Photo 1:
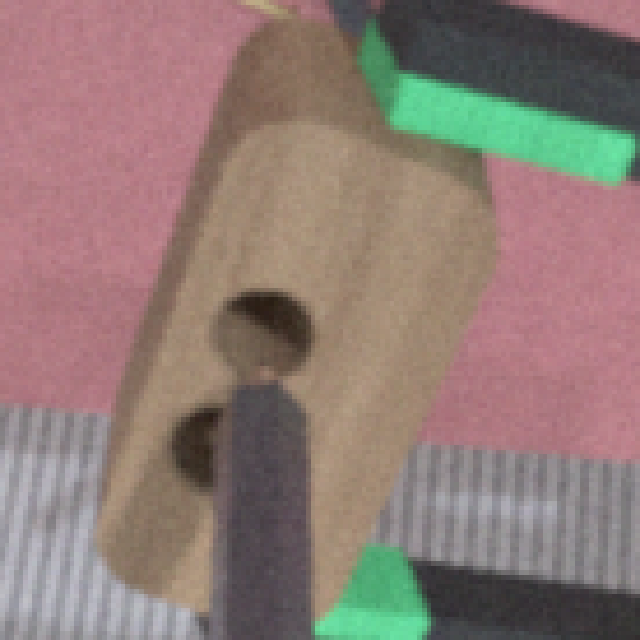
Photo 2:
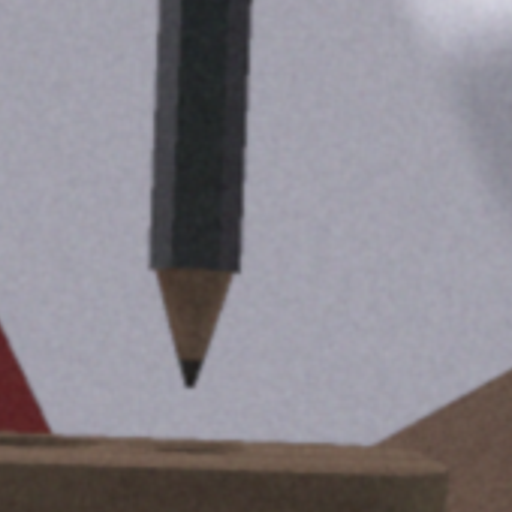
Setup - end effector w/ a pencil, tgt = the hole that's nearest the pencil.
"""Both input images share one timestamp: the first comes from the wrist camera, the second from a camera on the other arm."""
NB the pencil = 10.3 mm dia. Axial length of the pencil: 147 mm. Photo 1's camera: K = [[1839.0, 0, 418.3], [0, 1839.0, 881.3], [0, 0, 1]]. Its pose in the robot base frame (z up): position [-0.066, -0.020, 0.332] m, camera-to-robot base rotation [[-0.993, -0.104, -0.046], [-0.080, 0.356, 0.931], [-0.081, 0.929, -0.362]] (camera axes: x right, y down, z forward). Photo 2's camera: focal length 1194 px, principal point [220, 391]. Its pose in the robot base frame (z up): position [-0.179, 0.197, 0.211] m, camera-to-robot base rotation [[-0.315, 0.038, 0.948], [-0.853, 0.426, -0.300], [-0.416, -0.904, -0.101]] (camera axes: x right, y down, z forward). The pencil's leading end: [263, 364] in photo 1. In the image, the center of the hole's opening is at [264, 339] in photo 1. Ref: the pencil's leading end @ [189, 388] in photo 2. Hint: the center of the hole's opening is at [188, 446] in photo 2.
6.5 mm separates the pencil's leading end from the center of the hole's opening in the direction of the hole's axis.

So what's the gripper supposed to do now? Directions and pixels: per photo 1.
It's lined up and straight, so guide it straight in.
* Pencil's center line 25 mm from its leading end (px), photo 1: [262, 475]
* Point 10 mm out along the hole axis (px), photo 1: [263, 379]
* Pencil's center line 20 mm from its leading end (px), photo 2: [197, 207]
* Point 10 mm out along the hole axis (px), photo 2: [191, 357]
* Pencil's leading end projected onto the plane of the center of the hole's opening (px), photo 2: [187, 446]
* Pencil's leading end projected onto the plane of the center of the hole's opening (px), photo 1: [263, 339]
